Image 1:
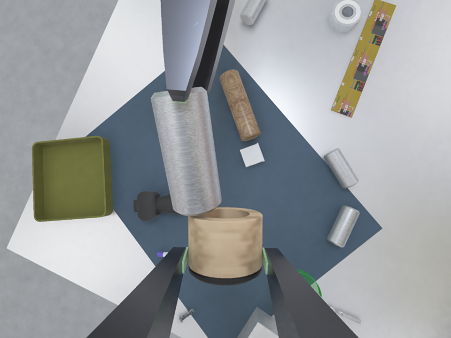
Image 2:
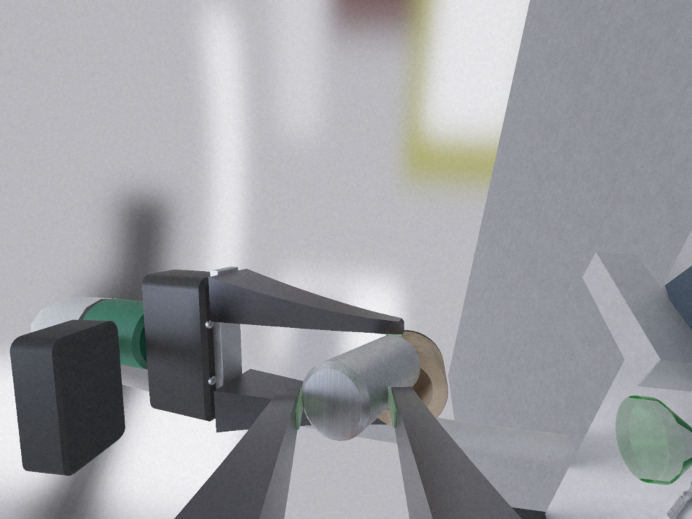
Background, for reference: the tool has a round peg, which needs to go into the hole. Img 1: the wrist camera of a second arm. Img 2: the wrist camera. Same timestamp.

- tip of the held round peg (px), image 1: [198, 206]
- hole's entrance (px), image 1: [225, 213]
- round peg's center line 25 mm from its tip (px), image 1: [190, 159]
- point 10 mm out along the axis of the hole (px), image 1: [225, 194]
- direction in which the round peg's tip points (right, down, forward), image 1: [0.12, 0.95, 0.30]
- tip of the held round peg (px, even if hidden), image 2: [394, 362]
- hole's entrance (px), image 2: [404, 389]
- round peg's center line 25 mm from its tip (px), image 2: [371, 376]
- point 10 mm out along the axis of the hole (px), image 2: [403, 399]
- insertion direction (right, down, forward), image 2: [0.18, -0.12, 0.98]
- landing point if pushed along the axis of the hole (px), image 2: [394, 359]
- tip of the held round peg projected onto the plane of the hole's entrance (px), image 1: [198, 214]
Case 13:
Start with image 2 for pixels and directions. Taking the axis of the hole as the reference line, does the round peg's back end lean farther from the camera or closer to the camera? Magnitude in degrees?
5.7° closer
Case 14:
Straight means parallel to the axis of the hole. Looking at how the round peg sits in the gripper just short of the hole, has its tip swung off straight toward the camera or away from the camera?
Its tip has swung 5.7° away from the camera.
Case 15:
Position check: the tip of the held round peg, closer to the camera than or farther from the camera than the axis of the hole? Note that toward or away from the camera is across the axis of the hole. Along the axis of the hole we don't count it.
closer
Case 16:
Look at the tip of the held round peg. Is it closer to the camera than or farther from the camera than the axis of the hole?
closer
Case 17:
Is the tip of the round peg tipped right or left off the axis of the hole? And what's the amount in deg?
17.1° right
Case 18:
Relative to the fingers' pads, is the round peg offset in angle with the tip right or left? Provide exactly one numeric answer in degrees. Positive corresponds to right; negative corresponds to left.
26.9
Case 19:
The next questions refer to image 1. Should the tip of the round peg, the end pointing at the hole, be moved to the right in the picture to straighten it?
No
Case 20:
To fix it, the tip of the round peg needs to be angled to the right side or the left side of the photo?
It needs to be angled to the left side.
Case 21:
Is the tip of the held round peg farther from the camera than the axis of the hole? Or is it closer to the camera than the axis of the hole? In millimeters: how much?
4 mm closer
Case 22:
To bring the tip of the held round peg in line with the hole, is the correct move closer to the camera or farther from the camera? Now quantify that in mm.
4 mm farther
